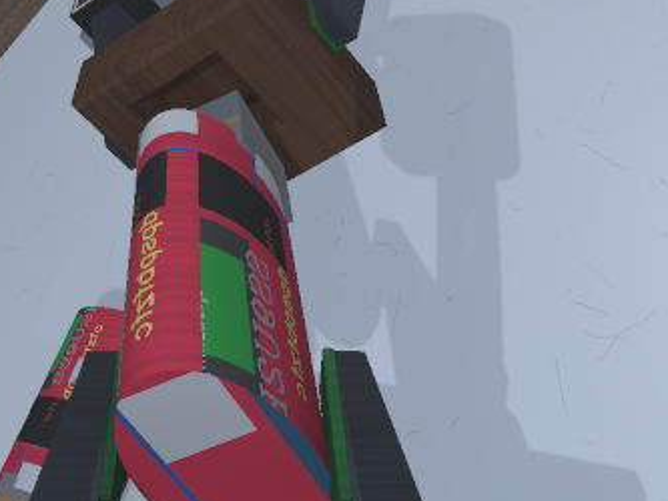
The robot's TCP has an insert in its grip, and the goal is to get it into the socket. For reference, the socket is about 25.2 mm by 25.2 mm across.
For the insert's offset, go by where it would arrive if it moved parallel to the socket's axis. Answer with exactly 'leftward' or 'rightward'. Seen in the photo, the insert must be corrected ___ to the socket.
leftward
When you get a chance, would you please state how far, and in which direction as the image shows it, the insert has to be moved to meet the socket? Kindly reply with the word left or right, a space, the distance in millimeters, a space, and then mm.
left 1.7 mm
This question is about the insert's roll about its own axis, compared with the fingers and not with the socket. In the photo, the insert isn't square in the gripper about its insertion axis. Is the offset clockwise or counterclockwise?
Counterclockwise
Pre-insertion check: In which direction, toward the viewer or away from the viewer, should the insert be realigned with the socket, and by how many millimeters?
Away from the viewer, 2.9 mm
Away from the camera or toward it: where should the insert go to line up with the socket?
Away from it
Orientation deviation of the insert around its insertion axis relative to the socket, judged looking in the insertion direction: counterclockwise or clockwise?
clockwise
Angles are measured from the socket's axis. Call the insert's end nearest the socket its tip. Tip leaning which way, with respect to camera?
Away from the camera.
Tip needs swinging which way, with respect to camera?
Toward the camera.
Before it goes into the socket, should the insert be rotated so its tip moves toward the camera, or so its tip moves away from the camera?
It should be rotated so its tip moves toward the camera.
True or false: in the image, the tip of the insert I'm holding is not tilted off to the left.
False
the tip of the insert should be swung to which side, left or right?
right
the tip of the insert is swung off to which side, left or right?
left
